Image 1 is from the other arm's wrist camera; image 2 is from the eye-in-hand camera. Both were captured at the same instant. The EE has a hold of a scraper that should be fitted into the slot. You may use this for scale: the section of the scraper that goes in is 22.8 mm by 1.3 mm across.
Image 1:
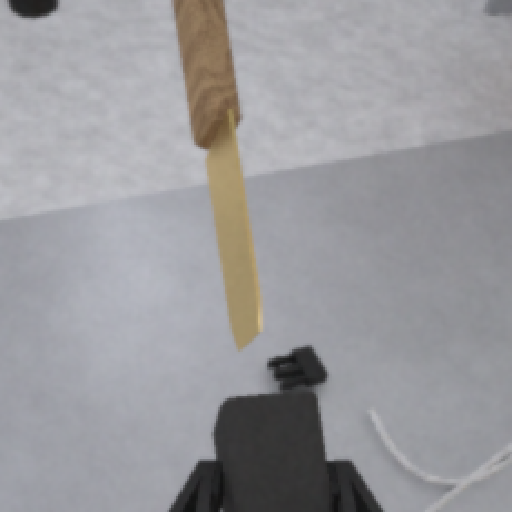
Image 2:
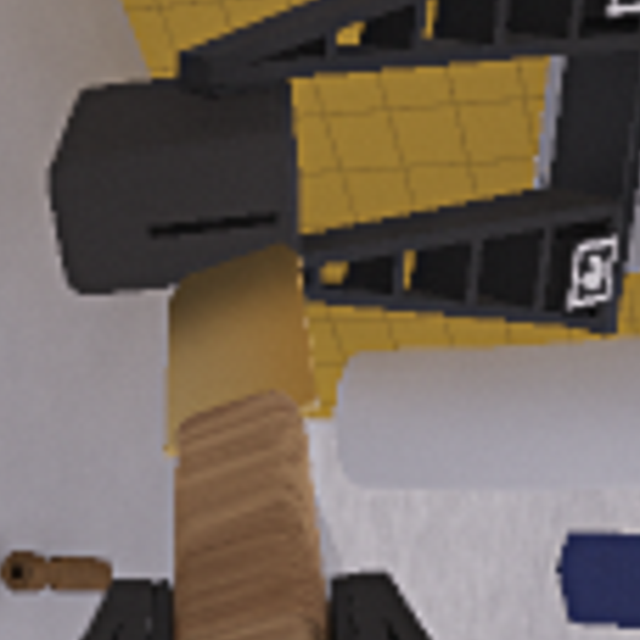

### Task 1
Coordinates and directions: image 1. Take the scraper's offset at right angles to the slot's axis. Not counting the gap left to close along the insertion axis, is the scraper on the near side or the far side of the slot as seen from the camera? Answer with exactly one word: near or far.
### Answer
near

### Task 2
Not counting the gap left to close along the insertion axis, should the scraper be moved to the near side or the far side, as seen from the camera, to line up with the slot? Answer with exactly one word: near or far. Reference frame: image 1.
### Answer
far

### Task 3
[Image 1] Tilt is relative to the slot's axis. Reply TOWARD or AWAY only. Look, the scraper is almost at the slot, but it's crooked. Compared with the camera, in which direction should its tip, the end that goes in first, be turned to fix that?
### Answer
TOWARD

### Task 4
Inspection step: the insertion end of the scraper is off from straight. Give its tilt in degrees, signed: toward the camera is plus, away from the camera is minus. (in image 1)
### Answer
-3°
